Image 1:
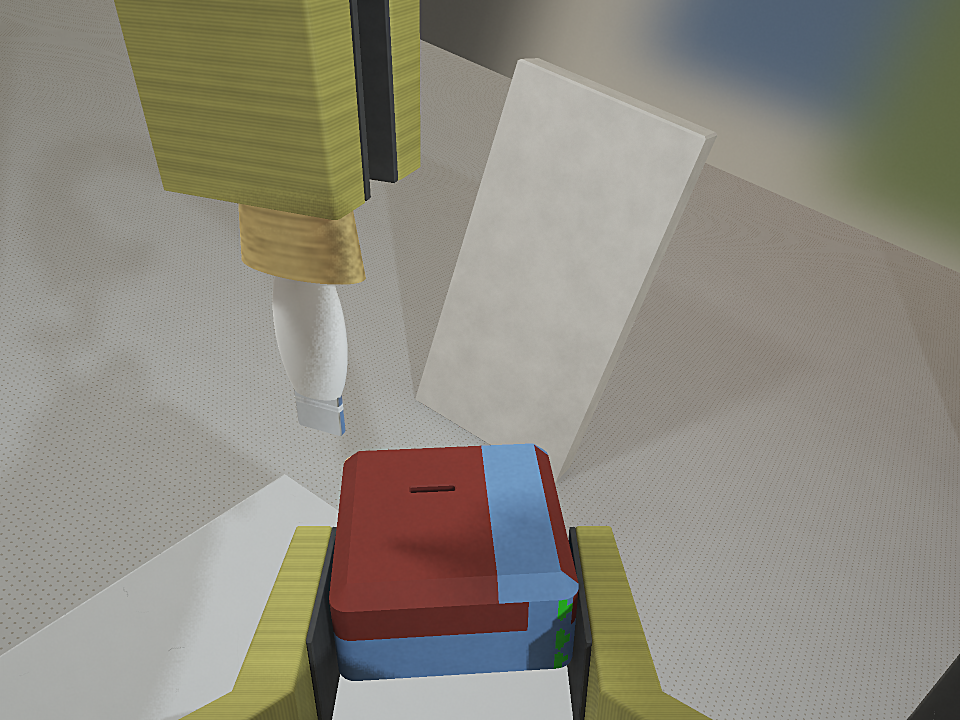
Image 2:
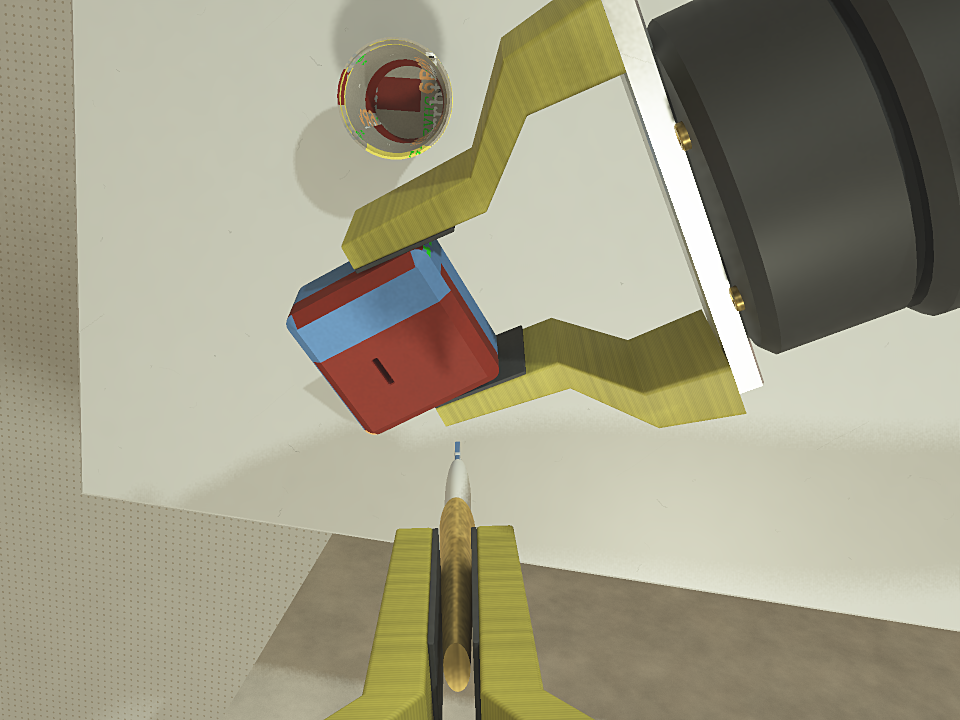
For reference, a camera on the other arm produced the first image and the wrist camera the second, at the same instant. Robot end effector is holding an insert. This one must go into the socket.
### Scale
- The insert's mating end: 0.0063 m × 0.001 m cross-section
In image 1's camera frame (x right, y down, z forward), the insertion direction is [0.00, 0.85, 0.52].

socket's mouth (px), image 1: x=432, y=488
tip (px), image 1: x=322, y=428
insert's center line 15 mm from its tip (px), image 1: x=308, y=321
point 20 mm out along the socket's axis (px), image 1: x=428, y=373
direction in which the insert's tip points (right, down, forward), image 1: [0.00, 0.85, 0.52]
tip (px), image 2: x=458, y=454
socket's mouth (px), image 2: x=383, y=371
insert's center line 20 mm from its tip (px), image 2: x=457, y=527
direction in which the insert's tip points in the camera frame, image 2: [-0.02, -0.50, 0.87]
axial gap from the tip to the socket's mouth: 18.8 mm
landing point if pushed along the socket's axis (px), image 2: x=458, y=400
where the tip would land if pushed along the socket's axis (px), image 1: x=335, y=540
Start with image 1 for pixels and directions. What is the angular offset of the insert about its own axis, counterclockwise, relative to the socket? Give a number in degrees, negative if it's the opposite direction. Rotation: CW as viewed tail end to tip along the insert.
-28
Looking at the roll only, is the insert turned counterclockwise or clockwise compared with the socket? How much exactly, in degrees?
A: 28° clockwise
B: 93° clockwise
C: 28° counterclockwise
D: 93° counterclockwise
A
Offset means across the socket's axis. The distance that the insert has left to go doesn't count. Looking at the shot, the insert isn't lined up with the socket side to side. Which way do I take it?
Right
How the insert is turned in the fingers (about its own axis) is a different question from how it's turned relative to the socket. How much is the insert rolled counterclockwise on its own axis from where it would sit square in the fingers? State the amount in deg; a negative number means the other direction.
0
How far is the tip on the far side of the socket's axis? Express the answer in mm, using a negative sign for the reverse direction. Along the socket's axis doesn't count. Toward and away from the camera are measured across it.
-8.8
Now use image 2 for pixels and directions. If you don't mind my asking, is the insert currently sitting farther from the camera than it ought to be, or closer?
farther
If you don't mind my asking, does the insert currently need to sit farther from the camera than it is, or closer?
closer
